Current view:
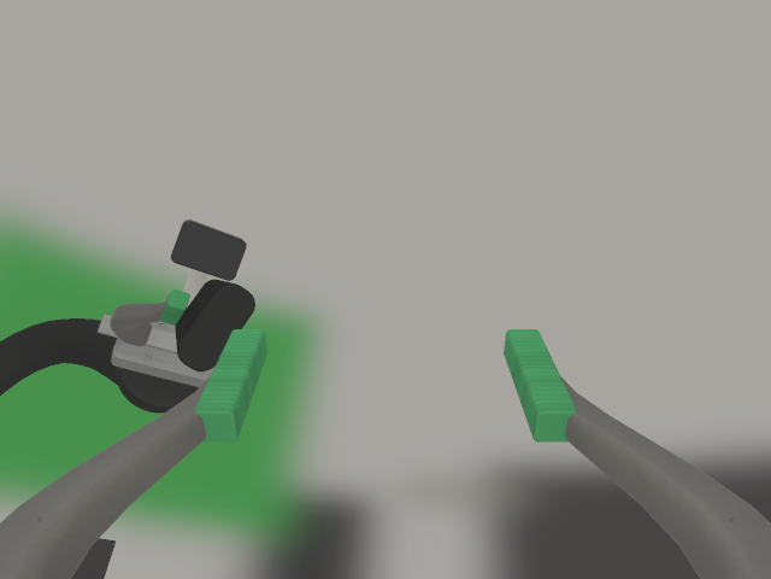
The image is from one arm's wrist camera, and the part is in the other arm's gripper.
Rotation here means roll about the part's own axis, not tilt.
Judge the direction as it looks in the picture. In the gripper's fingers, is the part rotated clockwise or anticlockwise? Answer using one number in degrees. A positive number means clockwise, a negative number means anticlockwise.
16
